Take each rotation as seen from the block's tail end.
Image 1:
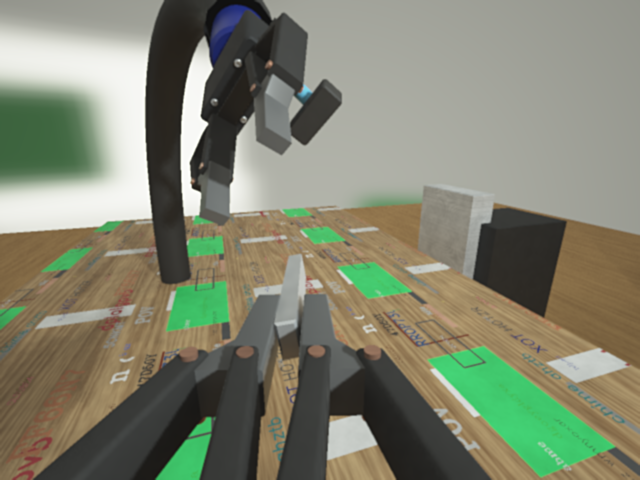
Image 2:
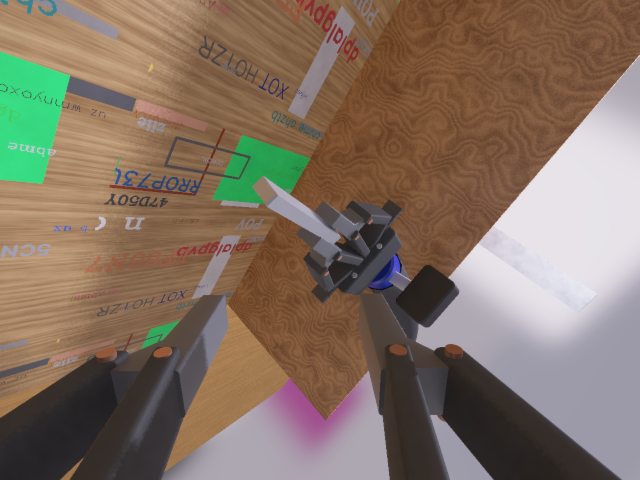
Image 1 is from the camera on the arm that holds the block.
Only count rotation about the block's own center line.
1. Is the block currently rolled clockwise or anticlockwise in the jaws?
anticlockwise
